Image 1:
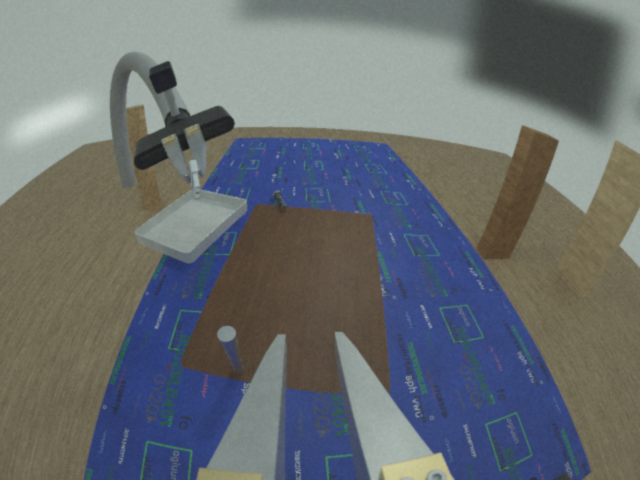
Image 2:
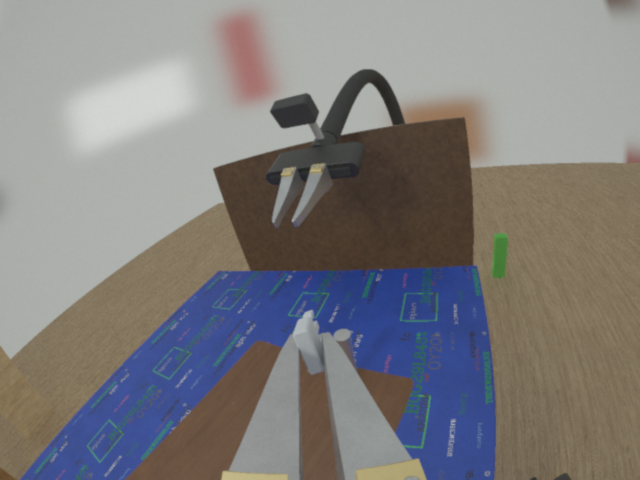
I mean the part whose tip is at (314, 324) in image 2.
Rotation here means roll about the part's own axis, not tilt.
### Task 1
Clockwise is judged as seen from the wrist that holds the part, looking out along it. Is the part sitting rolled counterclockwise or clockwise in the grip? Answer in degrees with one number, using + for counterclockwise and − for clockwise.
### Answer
18
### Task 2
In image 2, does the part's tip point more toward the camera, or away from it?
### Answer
away
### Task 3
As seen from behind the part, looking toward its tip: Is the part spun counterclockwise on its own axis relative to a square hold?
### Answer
yes
